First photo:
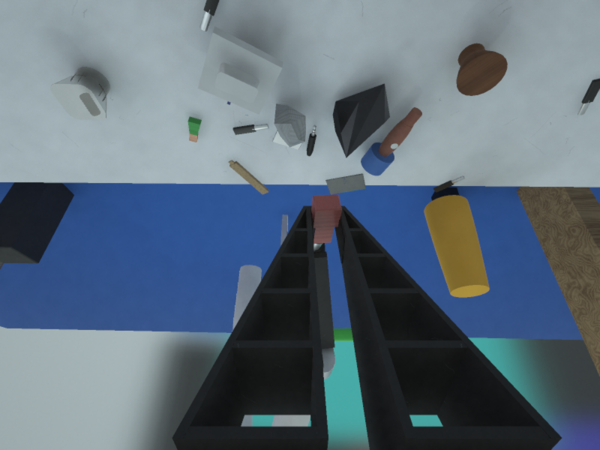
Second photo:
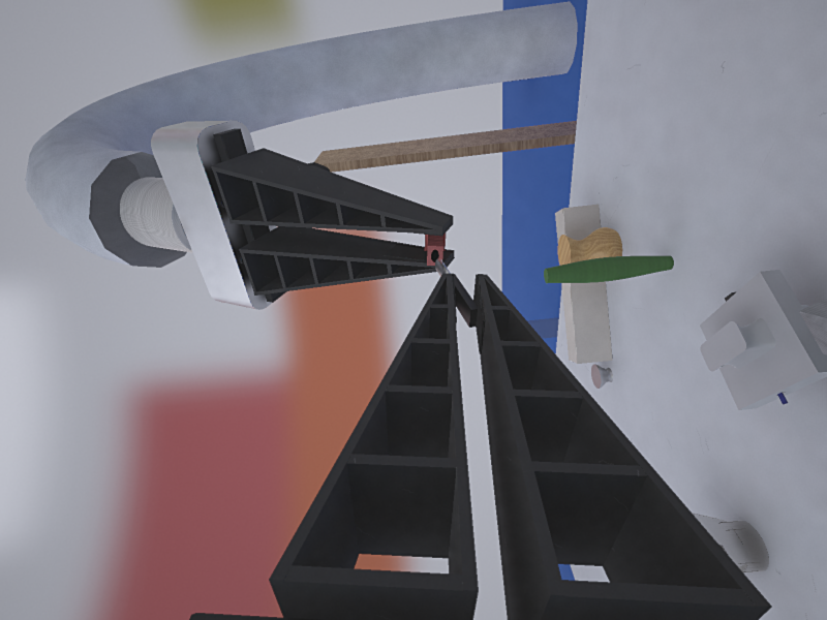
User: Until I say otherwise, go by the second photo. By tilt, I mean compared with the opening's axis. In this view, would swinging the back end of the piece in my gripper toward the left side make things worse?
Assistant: No
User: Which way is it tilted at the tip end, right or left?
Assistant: left
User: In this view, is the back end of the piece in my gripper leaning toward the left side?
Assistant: No
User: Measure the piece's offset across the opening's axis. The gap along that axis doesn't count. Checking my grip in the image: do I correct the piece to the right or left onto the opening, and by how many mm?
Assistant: Left, 1.6 mm
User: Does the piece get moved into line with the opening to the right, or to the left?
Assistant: left
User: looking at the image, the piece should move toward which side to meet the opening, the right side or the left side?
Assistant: the left side
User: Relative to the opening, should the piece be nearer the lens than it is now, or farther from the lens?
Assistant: Nearer
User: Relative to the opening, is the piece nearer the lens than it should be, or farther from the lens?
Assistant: Farther
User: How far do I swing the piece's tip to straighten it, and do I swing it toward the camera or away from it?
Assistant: 2°, away from the camera
